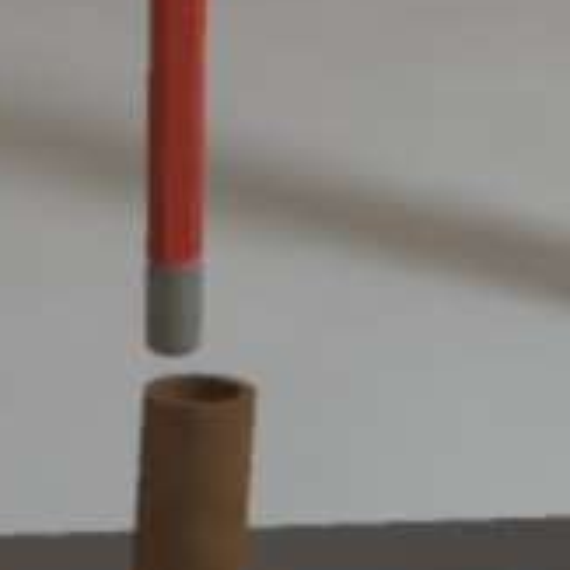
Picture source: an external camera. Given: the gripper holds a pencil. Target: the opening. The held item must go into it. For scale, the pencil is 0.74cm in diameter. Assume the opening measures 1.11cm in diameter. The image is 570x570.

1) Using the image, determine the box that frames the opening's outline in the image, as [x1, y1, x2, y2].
[157, 377, 242, 402]
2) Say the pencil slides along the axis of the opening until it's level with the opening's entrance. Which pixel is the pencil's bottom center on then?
(170, 393)
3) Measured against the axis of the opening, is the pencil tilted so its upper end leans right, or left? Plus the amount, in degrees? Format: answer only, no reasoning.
left, 3°
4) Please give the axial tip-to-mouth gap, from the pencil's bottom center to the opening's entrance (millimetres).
6.0 mm
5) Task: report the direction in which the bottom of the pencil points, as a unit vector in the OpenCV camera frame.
[-0.06, 0.98, 0.19]
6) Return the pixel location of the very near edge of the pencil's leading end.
(172, 356)
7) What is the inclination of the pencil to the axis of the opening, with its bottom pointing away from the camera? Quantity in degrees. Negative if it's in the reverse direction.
1
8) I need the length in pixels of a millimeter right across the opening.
7.7
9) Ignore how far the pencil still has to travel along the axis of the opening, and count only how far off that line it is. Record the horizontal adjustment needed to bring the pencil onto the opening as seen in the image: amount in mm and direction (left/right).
3.9 mm right
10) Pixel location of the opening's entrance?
(200, 390)
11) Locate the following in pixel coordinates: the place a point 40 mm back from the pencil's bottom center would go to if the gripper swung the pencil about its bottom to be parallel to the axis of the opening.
(192, 57)
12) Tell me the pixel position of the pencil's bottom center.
(173, 350)
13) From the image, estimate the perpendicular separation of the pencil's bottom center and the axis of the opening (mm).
4.3 mm
